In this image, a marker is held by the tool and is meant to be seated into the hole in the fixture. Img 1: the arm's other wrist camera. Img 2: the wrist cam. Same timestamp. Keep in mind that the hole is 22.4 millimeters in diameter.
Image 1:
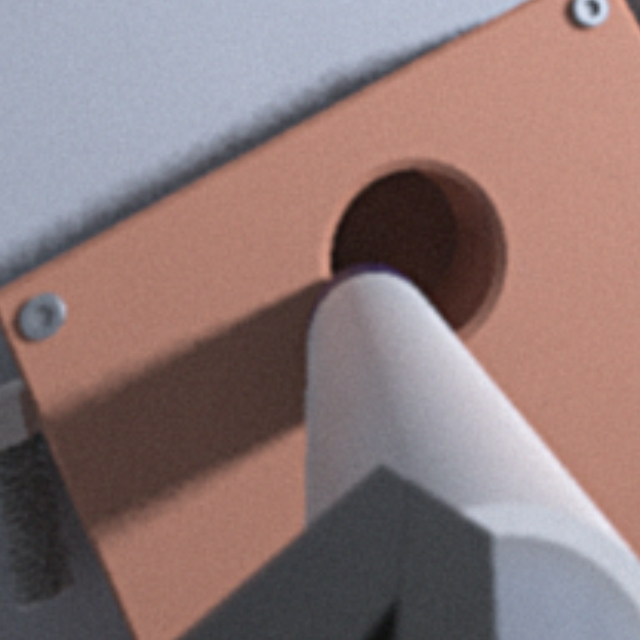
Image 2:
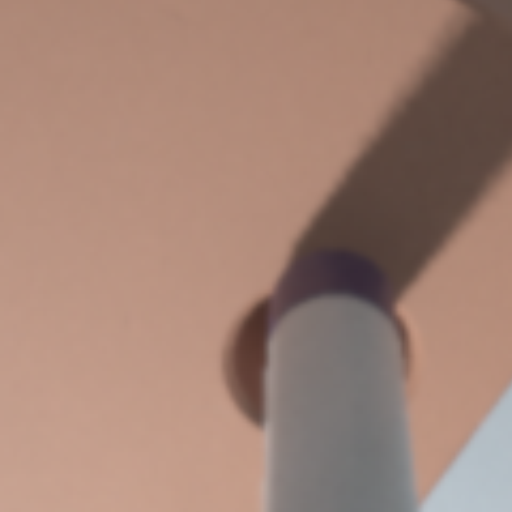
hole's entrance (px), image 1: x=414, y=256
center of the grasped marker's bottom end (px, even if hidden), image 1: x=367, y=325
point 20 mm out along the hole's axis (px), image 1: x=430, y=271
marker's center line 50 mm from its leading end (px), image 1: x=395, y=410
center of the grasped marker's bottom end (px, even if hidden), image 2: x=332, y=301
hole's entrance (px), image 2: x=322, y=363
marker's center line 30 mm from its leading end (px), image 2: x=337, y=429
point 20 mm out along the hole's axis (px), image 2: x=323, y=447
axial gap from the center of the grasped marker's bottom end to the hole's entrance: 2.5 mm
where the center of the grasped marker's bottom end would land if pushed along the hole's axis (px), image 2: x=332, y=292
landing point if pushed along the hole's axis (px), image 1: x=366, y=322
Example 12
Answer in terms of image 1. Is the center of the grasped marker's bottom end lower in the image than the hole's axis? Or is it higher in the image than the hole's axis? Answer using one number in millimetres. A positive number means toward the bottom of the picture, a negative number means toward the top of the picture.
7.9
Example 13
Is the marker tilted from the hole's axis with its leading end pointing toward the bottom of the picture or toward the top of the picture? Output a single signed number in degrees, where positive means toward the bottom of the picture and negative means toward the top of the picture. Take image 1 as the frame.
0
